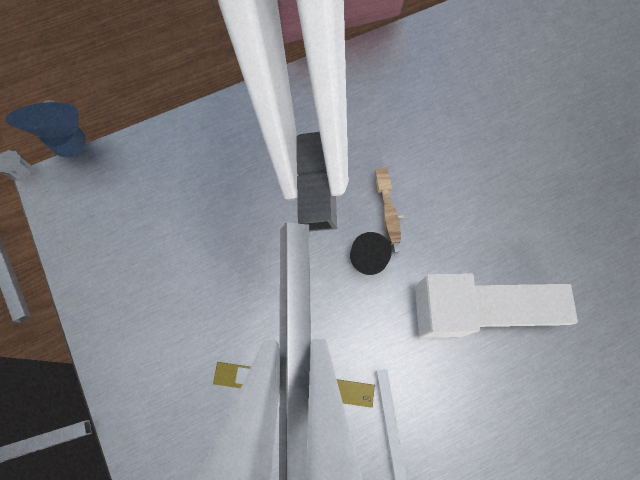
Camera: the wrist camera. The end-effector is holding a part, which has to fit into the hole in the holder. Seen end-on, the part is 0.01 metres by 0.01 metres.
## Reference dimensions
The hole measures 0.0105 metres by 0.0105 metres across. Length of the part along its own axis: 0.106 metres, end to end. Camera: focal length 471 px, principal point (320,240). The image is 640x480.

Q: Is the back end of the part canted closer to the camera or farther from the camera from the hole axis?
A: Closer
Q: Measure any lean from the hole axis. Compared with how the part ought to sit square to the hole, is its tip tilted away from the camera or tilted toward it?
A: Away from the camera
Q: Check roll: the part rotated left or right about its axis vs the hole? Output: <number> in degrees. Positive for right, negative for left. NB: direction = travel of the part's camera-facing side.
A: 33
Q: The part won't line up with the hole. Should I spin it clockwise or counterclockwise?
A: Spin it 33° counterclockwise.
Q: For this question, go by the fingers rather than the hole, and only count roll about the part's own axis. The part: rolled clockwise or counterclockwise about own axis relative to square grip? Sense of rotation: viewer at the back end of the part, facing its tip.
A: Clockwise
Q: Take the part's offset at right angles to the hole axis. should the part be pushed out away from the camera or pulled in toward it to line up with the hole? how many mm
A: pushed out away from the camera, 5 mm
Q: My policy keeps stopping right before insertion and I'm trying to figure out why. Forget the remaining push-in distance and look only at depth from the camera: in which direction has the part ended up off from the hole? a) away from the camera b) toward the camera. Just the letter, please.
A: b
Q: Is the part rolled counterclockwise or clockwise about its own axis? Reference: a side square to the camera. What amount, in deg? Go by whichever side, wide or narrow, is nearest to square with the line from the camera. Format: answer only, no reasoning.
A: 18 degrees clockwise
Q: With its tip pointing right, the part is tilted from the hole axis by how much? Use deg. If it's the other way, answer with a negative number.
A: 1
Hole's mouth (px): (318,226)
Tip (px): (294,227)
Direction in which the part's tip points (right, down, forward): [-0.02, -0.96, 0.29]
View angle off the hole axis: 73 degrees
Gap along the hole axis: 2 mm
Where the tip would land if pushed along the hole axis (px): (294,222)
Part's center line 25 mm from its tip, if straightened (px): (295,286)
